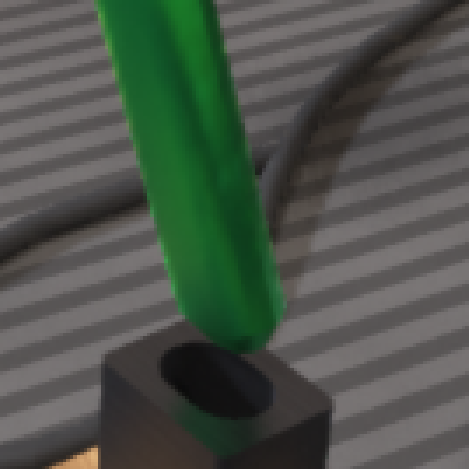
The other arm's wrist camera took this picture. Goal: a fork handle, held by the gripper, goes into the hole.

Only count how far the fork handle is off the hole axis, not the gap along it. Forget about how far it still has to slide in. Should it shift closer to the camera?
Yes
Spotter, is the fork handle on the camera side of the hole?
No
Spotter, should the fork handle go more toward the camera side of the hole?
Yes
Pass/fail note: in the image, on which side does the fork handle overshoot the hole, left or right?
Right
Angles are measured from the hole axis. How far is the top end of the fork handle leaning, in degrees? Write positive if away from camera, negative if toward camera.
-6°
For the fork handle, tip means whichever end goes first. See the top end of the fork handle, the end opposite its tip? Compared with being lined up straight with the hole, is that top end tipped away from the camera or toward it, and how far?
Toward the camera, 6 degrees.
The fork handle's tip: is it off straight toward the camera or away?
Away, by 6°.
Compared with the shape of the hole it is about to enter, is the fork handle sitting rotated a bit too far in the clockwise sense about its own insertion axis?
No
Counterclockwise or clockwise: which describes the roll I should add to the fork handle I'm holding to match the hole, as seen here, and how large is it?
Clockwise, 7°.
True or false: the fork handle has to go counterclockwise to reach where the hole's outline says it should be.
False.
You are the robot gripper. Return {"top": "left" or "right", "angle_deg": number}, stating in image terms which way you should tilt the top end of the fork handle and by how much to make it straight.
{"top": "right", "angle_deg": 15}
